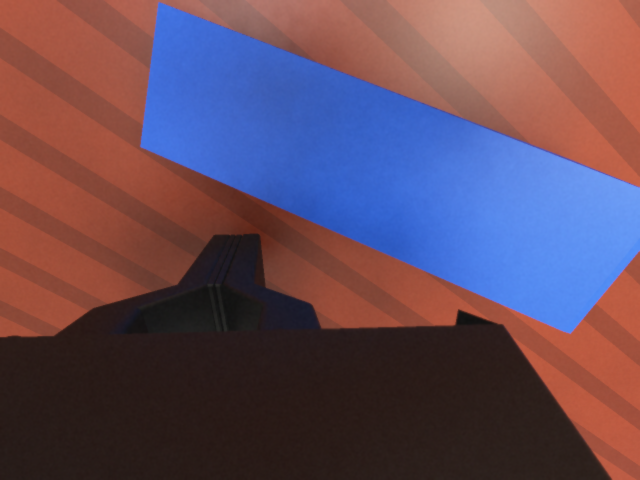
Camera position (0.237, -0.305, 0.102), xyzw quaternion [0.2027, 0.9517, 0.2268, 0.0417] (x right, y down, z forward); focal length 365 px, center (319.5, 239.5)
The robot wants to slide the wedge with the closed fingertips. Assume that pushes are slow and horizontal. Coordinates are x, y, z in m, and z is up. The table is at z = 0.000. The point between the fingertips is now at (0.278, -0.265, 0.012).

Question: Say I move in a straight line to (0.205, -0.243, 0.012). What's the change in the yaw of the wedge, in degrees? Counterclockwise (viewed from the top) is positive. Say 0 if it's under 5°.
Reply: 14
